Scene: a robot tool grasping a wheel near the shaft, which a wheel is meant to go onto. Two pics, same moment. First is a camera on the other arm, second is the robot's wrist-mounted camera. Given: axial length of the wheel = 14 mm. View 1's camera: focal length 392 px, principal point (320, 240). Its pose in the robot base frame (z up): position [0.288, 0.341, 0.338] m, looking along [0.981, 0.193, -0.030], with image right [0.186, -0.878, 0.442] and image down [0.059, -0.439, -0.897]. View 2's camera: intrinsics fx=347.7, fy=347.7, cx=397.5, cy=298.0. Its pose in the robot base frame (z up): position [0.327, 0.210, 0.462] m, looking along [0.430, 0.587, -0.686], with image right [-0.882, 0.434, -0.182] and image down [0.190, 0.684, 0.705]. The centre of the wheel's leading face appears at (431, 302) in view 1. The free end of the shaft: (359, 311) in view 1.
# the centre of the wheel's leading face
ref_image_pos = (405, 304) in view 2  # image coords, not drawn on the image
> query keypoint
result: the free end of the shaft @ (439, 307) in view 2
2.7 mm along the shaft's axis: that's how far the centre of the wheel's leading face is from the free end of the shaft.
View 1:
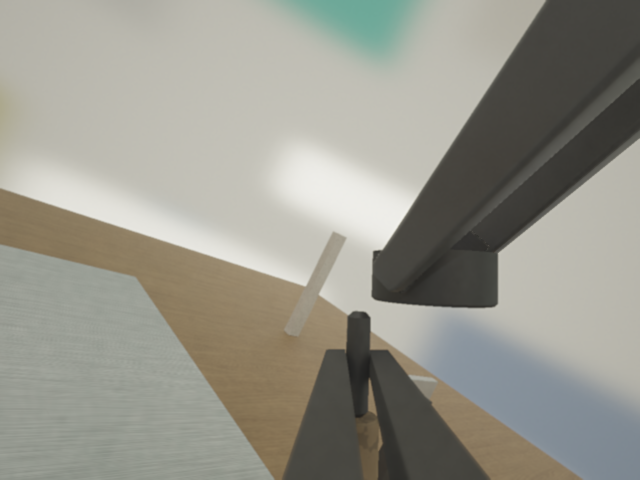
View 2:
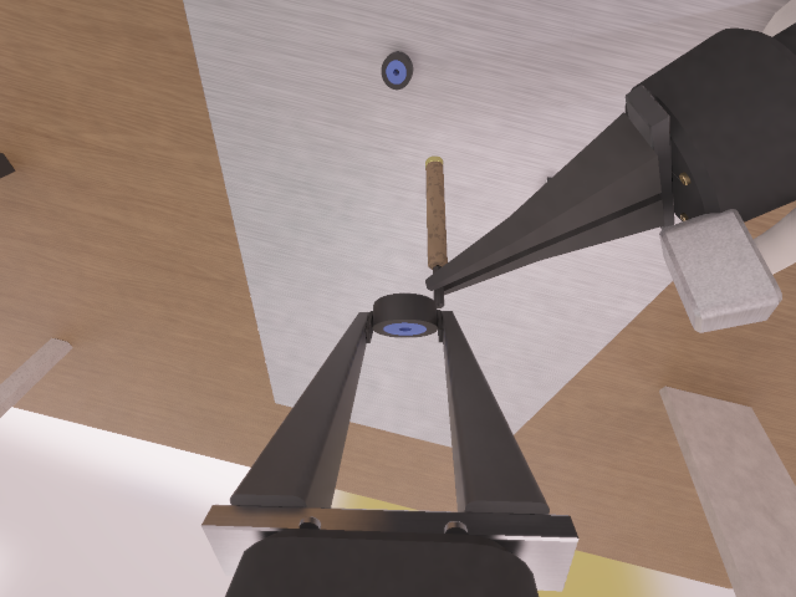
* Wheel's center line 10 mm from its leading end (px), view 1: (432, 267)
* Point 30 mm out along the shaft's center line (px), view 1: (363, 200)
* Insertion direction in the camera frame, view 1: [-0.04, 1.00, -0.08]
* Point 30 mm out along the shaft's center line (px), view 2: (440, 358)
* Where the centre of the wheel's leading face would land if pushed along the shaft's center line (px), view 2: (405, 300)
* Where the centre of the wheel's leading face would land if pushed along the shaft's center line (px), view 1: (431, 311)
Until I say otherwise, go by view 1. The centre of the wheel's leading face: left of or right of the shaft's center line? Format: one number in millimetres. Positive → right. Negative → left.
+19.7
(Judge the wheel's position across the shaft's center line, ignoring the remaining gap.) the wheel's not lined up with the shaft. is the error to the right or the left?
to the right
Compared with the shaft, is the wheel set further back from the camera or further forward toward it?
Further back
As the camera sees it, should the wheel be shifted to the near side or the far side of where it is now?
the near side
